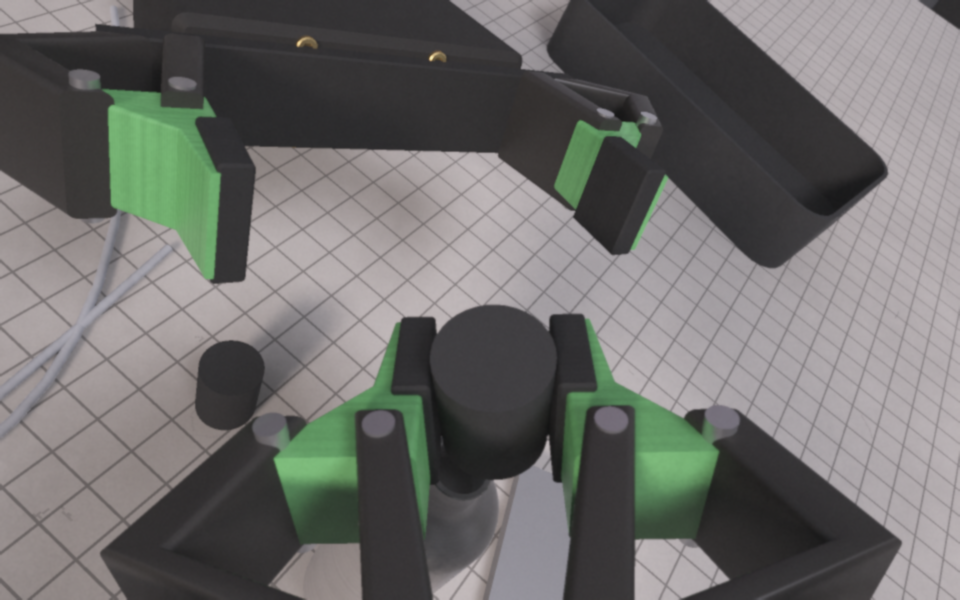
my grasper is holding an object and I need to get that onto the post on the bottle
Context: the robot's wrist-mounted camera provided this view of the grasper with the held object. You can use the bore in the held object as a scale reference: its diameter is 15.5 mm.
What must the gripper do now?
Swing the object's top 22° right, pivoting on its leading end. Shift the object 0.6 mm up in the image. Then slide it straight on.
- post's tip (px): (460, 466)
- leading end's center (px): (494, 430)
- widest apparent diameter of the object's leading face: 106 px
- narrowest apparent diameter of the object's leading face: 96 px
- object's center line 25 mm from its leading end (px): (493, 356)
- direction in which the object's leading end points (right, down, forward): [0.03, 0.60, 0.80]
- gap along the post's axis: 18.9 mm
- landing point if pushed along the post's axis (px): (460, 469)
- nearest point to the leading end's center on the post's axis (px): (495, 427)
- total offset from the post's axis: 0.6 mm
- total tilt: 22°
